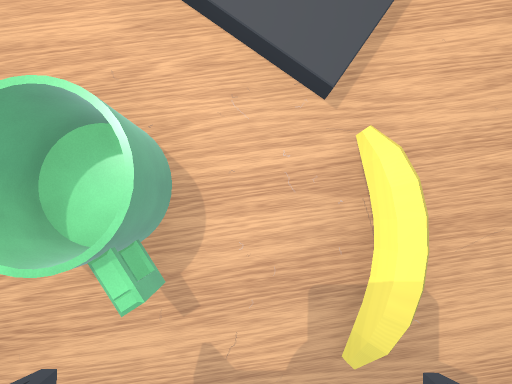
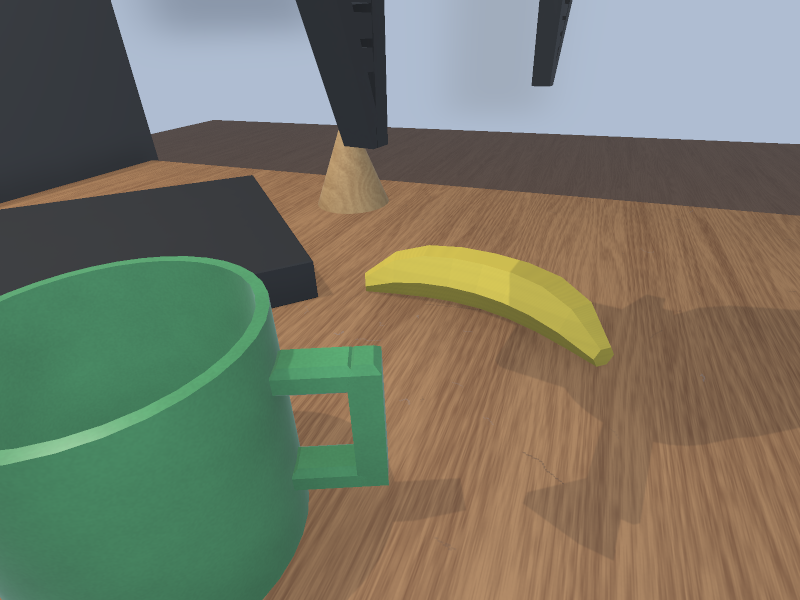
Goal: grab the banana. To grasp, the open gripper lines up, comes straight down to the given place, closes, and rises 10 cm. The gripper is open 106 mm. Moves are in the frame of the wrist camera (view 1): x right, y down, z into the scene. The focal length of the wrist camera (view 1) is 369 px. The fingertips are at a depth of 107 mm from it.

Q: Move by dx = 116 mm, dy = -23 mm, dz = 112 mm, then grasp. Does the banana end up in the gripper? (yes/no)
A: yes

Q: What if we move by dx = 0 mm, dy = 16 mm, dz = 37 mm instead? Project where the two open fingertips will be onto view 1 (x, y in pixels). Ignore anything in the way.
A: (108, 373) and (380, 375)
